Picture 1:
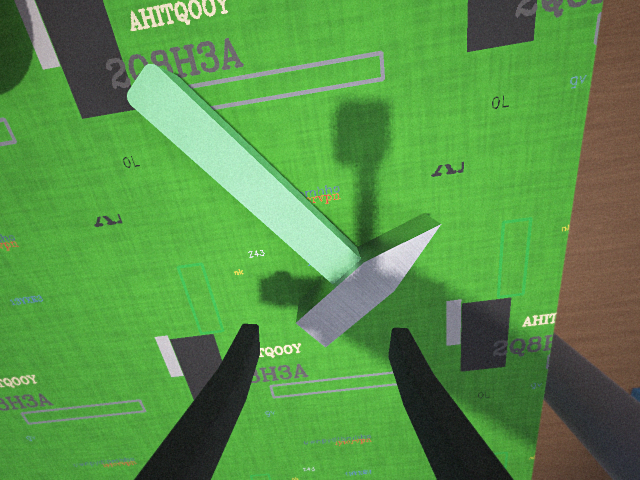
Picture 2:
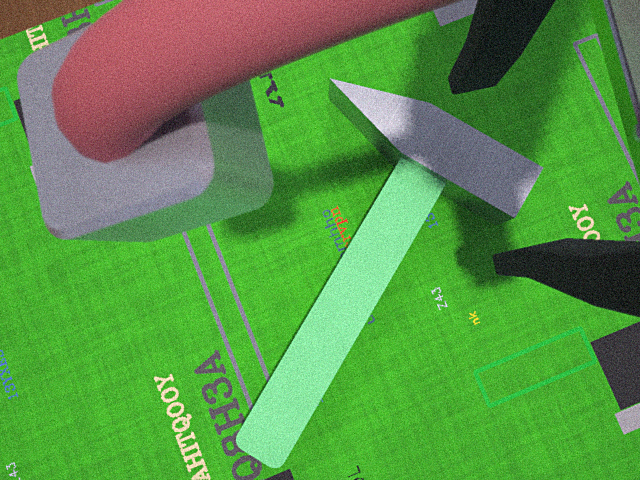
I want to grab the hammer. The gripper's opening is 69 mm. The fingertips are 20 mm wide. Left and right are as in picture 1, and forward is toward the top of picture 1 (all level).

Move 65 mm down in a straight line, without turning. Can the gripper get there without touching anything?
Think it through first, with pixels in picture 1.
Path of the gripper's tip: (324, 341) to (324, 282)
Height above the table: 71 mm to 5 mm
After 42 mm, a finger hits the hammer at (389, 288).
Answer: No.
